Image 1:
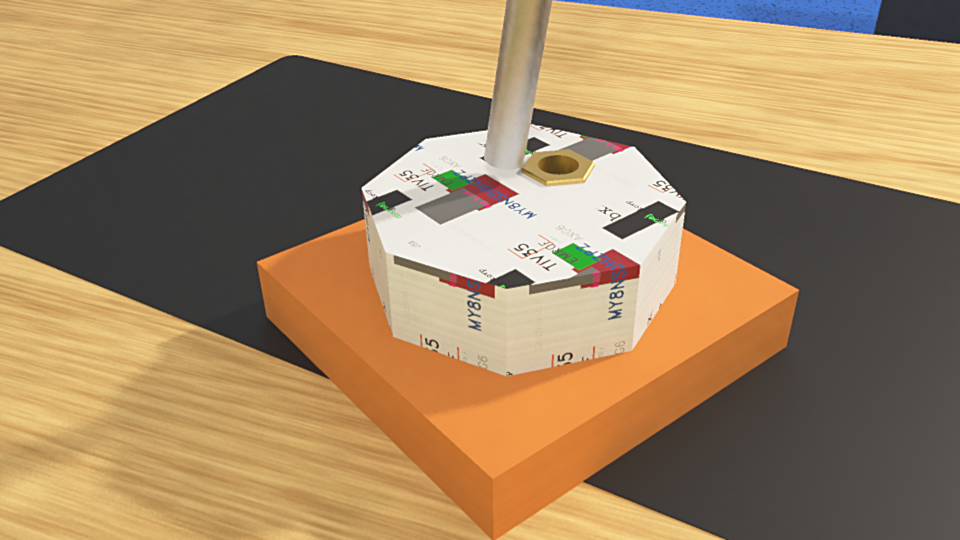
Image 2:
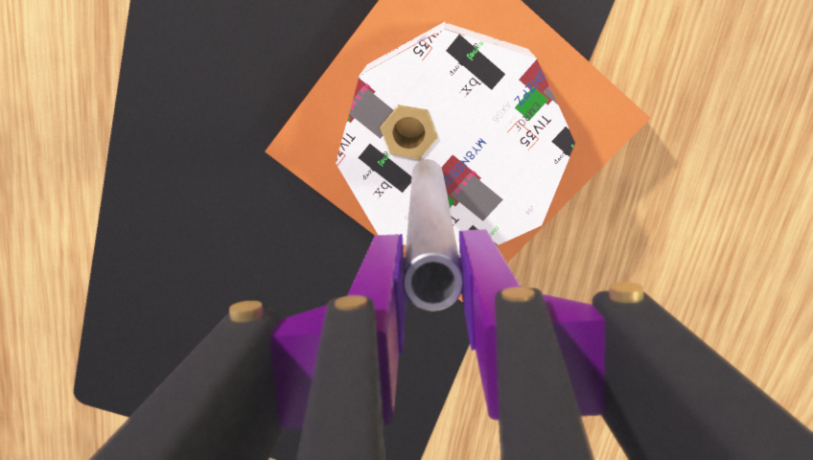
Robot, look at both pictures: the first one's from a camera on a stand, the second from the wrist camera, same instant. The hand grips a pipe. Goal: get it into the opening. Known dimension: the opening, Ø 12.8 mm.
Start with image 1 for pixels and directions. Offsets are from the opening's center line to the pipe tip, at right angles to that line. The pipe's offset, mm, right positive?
-17 mm

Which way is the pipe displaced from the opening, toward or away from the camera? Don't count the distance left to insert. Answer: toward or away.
toward

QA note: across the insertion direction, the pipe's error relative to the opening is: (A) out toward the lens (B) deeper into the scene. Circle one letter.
A

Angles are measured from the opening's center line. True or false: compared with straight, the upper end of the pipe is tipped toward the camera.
True

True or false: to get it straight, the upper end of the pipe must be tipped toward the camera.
False

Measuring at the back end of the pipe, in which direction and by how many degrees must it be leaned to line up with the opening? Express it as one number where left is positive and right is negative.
+8°

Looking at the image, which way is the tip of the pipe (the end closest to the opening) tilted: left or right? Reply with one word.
left

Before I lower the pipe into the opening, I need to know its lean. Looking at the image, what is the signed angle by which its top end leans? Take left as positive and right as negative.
-8°
